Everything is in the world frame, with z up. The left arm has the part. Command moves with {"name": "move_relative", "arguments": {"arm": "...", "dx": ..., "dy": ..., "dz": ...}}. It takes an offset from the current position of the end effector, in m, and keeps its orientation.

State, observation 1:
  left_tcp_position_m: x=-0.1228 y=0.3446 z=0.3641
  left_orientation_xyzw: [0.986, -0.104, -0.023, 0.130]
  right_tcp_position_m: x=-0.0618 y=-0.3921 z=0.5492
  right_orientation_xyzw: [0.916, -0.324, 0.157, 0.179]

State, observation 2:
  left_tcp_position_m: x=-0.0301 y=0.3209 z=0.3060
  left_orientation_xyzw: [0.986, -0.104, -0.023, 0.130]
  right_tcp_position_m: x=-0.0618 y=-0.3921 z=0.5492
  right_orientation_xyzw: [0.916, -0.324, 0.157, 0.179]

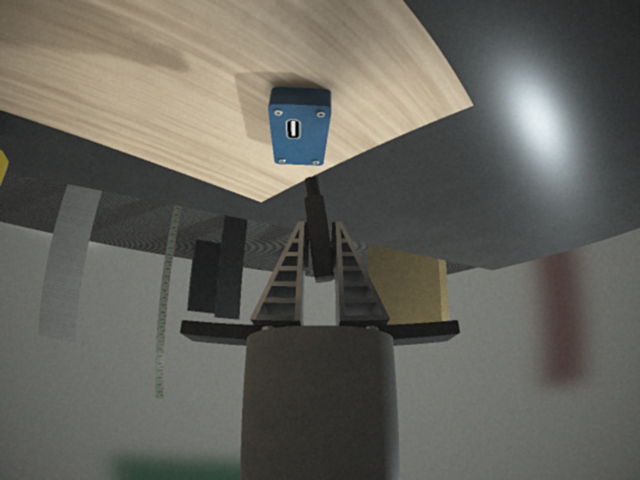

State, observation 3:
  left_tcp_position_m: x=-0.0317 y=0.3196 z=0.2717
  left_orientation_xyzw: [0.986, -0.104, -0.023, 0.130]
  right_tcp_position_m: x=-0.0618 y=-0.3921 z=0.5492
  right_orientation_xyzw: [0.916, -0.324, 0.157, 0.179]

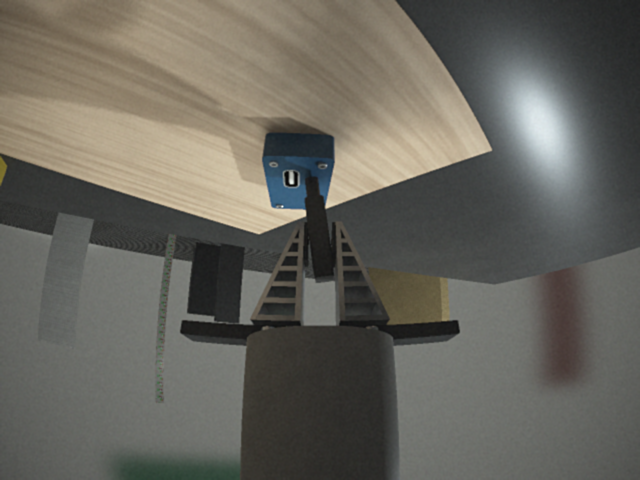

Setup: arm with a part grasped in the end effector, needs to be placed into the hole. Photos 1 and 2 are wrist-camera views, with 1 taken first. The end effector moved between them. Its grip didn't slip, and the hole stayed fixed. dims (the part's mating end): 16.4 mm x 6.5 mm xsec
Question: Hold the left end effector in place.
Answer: {"name": "move_relative", "arguments": {"arm": "left", "dx": 0.0000, "dy": 0.0000, "dz": 0.0000}}
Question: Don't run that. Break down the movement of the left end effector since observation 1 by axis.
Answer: x=0.0911 y=-0.0250 z=-0.0924
